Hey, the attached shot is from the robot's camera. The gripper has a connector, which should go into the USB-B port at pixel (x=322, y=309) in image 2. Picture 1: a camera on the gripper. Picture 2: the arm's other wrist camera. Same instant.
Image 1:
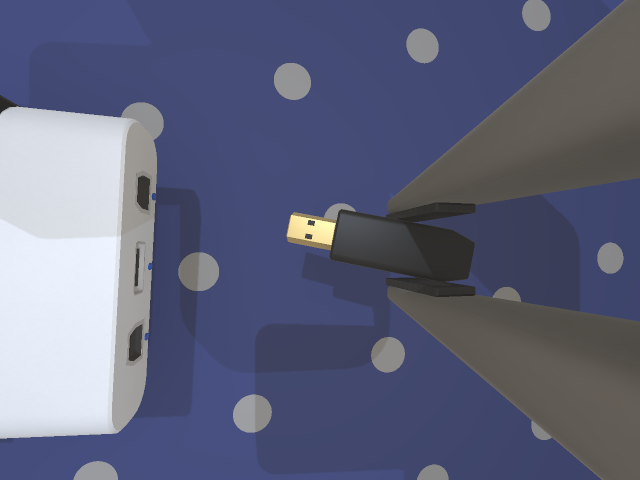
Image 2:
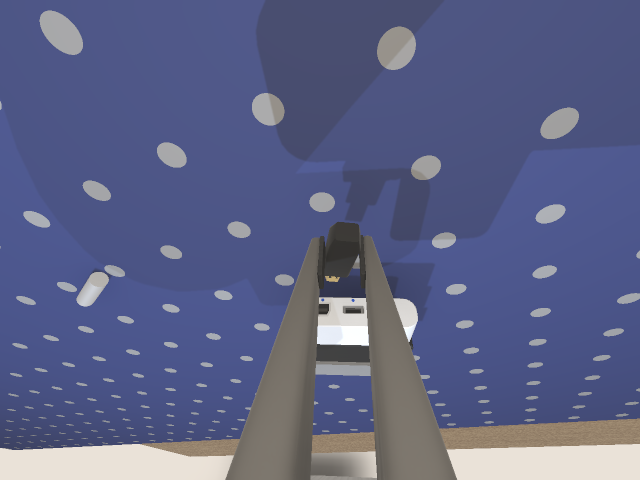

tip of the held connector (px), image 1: [290, 227]
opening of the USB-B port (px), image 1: [143, 192]
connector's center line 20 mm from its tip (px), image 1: [365, 241]
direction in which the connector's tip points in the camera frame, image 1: [-0.98, -0.19, 0.09]
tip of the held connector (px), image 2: [332, 275]
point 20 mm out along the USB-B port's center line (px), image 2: [320, 290]
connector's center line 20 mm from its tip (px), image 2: [337, 259]
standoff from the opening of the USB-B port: 37.5 mm
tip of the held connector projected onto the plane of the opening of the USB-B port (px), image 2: [333, 311]
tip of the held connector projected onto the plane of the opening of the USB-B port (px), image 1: [139, 218]
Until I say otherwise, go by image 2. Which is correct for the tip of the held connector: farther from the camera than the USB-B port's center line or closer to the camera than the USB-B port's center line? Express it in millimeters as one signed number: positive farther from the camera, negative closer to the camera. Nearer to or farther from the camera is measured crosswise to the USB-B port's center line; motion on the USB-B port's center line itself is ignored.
-2.3
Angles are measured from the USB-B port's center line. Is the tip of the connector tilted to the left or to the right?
The tip is tilted to the left.
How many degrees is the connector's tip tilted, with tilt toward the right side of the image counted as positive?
-7°
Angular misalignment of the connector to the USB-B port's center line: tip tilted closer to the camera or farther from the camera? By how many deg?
15° farther
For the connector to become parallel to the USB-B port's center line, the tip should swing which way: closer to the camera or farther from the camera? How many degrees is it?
15° closer
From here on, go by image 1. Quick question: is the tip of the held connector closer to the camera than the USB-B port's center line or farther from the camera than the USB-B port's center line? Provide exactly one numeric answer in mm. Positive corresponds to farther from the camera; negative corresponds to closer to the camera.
-2.6
